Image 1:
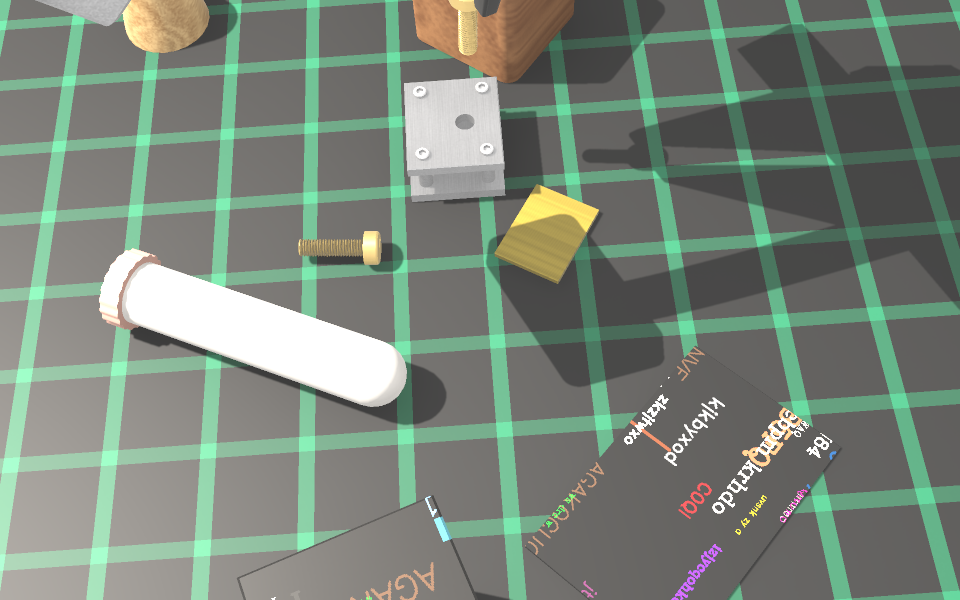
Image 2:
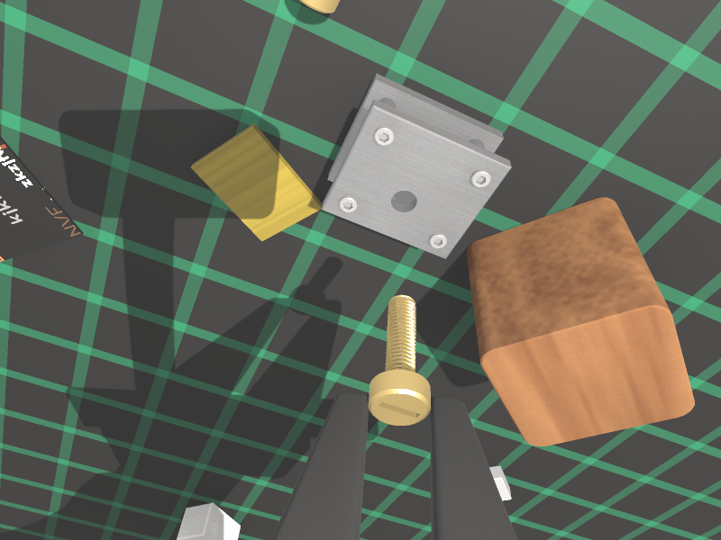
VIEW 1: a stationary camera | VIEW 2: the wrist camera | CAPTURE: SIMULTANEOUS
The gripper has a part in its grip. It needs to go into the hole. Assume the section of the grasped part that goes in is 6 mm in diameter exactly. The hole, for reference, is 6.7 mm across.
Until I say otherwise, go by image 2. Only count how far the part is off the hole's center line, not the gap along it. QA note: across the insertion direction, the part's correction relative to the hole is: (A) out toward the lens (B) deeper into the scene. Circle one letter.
A
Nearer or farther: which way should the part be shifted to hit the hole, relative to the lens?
Nearer
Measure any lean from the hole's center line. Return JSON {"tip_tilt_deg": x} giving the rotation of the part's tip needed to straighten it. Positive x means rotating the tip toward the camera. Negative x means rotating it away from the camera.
{"tip_tilt_deg": -2}
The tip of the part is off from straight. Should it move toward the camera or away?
away
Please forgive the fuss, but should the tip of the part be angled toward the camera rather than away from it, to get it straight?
No
